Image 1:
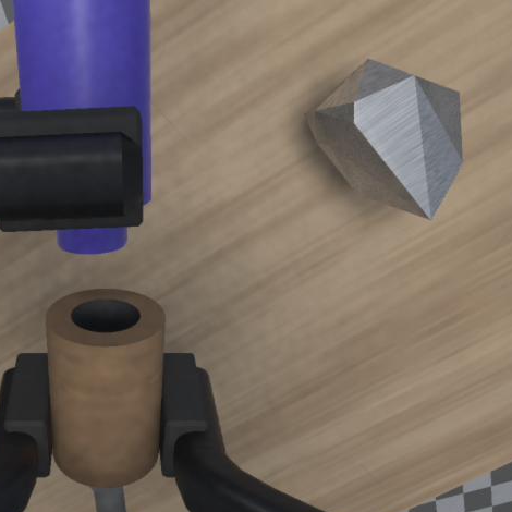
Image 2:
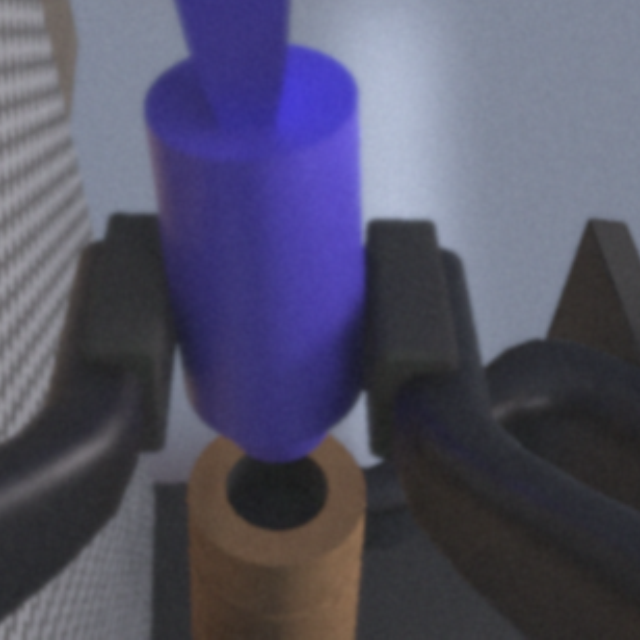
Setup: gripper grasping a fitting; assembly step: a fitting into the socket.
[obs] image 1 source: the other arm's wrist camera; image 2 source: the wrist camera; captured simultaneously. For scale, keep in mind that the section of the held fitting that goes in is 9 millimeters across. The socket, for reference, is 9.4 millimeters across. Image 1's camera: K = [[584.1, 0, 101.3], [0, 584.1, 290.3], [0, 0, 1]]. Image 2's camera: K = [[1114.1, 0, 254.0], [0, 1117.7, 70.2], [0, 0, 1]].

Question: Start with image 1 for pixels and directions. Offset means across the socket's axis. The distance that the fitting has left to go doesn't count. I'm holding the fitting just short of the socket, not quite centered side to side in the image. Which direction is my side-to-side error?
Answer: Leftward.
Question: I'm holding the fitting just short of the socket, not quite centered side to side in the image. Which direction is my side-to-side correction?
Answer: Rightward.
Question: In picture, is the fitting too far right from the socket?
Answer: No
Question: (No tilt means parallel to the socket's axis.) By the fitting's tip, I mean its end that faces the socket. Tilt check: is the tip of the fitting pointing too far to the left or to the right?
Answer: right
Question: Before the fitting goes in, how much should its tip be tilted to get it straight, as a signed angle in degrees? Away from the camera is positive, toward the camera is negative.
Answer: +5°
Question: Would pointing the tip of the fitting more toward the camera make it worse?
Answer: Yes
